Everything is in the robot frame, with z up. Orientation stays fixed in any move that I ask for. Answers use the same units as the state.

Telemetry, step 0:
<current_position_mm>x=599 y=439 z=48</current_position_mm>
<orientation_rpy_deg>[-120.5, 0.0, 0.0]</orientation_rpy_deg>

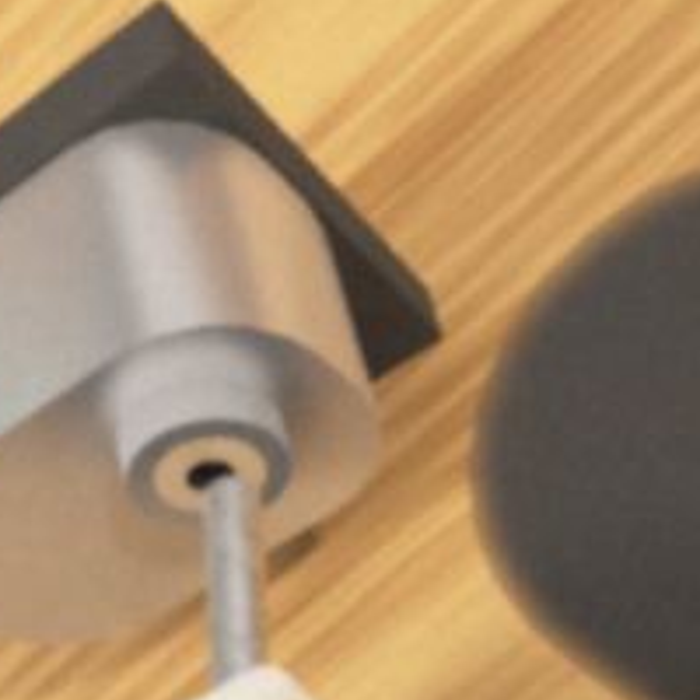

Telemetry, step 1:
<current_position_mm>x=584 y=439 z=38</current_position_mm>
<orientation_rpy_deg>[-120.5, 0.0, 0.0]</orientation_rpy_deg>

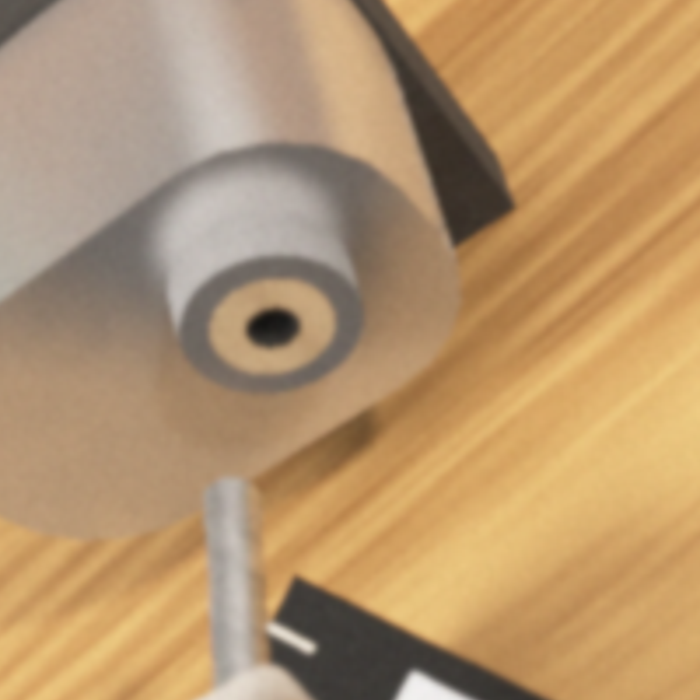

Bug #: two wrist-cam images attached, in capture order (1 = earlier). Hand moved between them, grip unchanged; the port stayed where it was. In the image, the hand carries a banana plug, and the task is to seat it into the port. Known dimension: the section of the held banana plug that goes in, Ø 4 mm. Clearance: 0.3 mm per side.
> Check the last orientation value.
[-120.5, 0.0, 0.0]
